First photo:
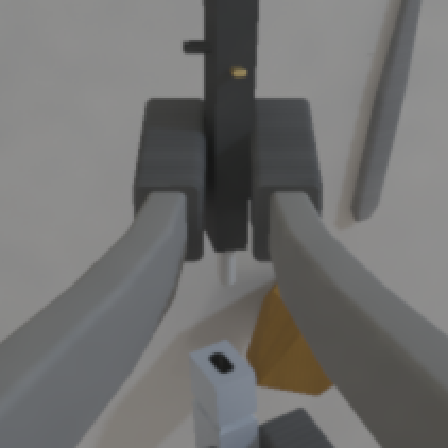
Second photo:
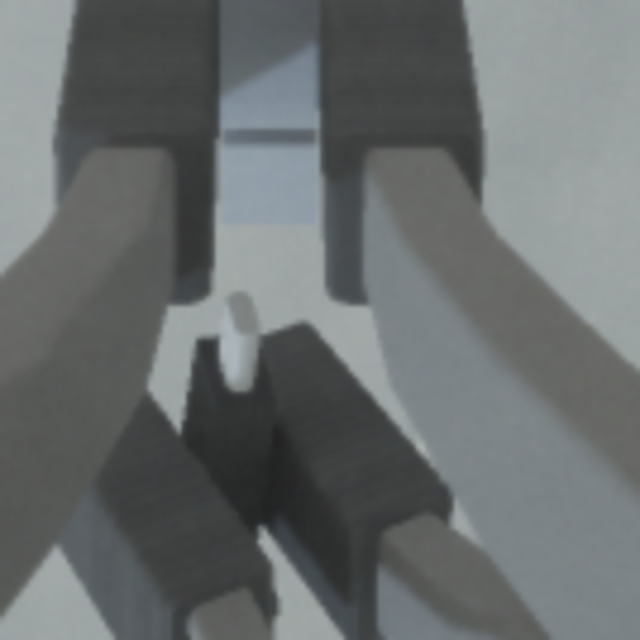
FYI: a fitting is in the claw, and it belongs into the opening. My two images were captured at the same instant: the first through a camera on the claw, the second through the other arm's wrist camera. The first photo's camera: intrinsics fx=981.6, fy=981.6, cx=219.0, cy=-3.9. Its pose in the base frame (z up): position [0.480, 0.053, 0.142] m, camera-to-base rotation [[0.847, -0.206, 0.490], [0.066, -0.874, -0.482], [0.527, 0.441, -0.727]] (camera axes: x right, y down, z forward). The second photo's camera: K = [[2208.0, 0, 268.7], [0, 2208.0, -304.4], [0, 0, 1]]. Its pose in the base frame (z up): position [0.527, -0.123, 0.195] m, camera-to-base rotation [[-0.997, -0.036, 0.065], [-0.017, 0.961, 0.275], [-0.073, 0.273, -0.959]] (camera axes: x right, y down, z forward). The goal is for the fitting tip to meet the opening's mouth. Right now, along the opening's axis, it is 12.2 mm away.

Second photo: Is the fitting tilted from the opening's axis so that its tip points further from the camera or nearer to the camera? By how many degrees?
Nearer, 3°

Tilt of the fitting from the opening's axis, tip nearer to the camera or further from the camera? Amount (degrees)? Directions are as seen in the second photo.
Nearer, 3°

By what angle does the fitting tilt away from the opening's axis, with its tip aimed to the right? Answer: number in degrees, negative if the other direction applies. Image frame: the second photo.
+6

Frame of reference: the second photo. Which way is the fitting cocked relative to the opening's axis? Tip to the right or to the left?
Right

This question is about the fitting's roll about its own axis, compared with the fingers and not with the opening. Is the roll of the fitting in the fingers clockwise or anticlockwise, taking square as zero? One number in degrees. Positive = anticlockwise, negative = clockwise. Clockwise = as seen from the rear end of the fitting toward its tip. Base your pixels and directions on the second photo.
+14

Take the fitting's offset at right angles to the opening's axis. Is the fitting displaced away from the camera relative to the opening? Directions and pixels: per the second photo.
Yes

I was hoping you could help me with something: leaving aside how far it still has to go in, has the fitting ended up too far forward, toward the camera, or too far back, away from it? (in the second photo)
back

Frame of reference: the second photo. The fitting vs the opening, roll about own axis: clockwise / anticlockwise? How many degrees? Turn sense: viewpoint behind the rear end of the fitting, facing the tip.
Clockwise, 14°

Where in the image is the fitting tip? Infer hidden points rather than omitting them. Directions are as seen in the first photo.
(225, 278)

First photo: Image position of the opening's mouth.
(221, 362)

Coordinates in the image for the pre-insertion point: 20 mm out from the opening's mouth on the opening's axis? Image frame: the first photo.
(212, 232)

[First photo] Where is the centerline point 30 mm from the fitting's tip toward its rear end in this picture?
(229, 60)

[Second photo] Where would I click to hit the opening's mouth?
(269, 180)

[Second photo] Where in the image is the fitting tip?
(243, 313)

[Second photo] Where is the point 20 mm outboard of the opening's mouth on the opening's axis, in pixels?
(269, 404)

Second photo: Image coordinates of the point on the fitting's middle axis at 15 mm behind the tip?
(222, 461)

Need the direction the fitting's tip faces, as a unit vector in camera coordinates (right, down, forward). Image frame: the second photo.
[0.11, -0.84, -0.52]

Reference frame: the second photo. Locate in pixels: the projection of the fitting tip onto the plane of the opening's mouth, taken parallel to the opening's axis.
(242, 173)

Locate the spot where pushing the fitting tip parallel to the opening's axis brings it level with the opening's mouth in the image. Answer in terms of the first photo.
(230, 355)

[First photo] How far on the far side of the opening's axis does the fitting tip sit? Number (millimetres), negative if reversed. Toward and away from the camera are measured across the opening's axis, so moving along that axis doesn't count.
+1.3

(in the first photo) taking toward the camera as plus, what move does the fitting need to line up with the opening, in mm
+1.3 mm
